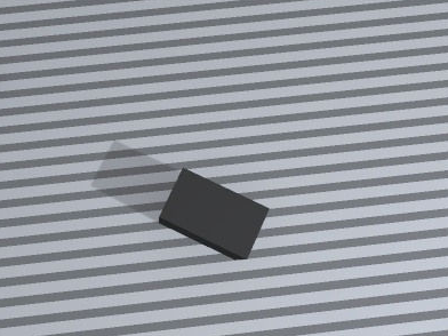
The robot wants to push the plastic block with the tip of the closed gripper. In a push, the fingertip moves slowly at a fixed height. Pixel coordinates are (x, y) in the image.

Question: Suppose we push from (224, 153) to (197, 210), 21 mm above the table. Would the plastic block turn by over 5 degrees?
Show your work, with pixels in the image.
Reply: In the image, it goes mostly down.
The center of mass is at (210, 216).
The push's line passes left of the center of mass.
Pushing down, left of the center of mass, turns it counterclockwise.
Answer: Yes
